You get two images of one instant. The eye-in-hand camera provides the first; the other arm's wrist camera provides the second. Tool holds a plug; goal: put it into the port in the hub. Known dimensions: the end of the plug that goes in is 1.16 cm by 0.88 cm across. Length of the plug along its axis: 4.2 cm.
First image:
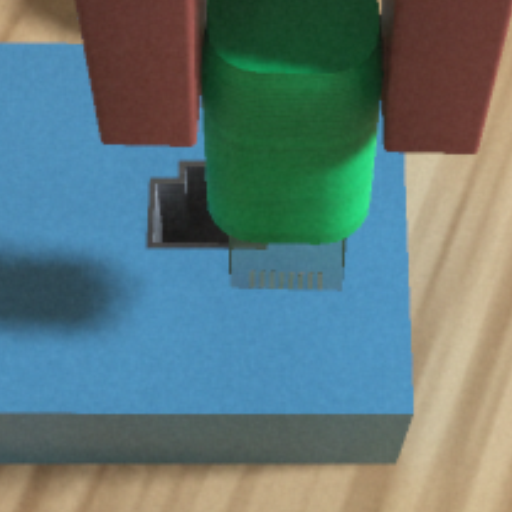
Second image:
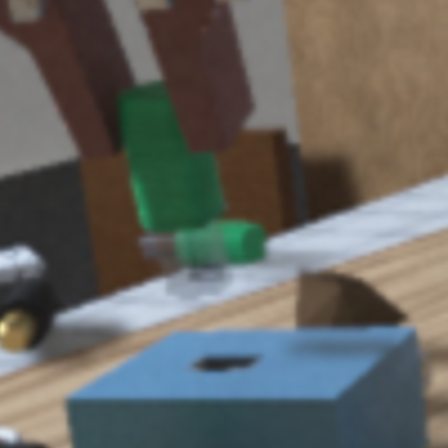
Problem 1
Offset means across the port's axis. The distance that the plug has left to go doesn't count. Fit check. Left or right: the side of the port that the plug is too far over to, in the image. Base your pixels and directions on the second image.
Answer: Left
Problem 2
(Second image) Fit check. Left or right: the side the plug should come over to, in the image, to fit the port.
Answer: Right
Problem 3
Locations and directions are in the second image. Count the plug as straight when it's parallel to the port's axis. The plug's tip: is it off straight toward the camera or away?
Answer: Away, by 8.6°.
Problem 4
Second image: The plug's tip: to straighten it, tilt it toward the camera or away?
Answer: Toward, by 8.6°.
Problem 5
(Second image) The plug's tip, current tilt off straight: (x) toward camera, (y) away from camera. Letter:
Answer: y
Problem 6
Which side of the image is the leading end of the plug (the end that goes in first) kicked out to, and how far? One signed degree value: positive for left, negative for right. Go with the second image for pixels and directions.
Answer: -4.4°
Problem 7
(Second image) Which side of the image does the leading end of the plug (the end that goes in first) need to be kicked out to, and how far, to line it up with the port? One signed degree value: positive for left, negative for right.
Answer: 4.4°
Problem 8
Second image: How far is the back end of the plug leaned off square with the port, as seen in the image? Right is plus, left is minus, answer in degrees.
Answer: -4.4°
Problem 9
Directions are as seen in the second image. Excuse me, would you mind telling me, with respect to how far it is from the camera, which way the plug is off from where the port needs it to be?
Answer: Too far from the camera
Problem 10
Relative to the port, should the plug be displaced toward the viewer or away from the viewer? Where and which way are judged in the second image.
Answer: Toward the viewer
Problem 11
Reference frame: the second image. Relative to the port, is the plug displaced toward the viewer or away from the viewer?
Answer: Away from the viewer
